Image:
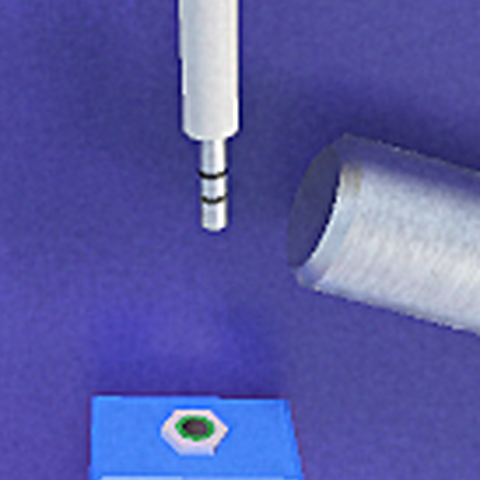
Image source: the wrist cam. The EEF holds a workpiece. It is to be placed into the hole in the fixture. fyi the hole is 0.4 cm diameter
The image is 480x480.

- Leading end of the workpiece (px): (214, 225)
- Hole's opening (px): (195, 427)
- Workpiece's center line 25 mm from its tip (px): (208, 42)
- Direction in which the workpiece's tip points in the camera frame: [0.10, 0.74, 0.67]
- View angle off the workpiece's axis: 58°
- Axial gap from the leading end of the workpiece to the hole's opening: 34.6 mm
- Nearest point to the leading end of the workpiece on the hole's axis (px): (218, 225)
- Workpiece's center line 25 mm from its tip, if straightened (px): (234, 40)
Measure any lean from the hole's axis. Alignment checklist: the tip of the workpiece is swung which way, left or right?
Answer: right
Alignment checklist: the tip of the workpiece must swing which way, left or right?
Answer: left
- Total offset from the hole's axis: 0.5 mm
